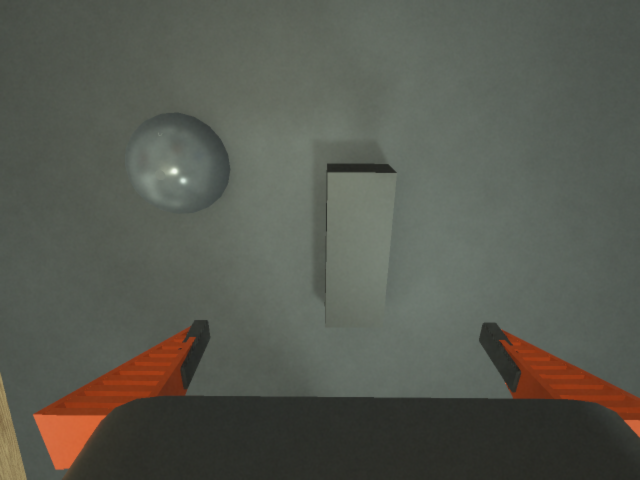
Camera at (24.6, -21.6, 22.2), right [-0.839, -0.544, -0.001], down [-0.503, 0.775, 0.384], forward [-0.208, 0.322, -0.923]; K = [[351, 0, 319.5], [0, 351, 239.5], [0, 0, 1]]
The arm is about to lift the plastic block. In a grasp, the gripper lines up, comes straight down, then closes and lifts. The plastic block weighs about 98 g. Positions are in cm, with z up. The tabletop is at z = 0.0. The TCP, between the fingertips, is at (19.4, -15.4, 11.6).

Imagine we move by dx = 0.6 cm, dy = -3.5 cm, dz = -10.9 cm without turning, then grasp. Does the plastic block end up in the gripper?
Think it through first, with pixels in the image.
Open fingertips: (276, 176) and (436, 178)
Their height above the table: 0.7 cm
Way in: clear.
The fingers overlap it by 2.1 cm from their tips.
Width at the pads: 3.7 cm
Once gripped, the pads press on it head-on.
Weight: about 98 g
Center of mass: (355, 248), 4.5 cm horizontally from the middle of where it's gripped
The pads can hold that.
Answer: Yes.
